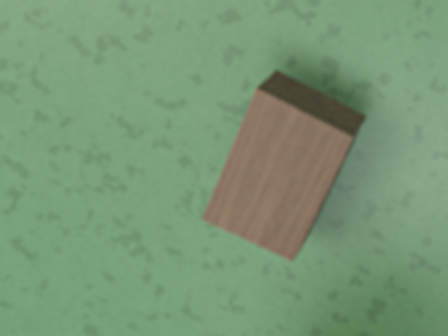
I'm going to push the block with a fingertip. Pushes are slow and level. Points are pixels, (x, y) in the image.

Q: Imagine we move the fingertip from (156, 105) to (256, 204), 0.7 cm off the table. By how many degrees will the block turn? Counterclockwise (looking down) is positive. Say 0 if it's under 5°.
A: 34
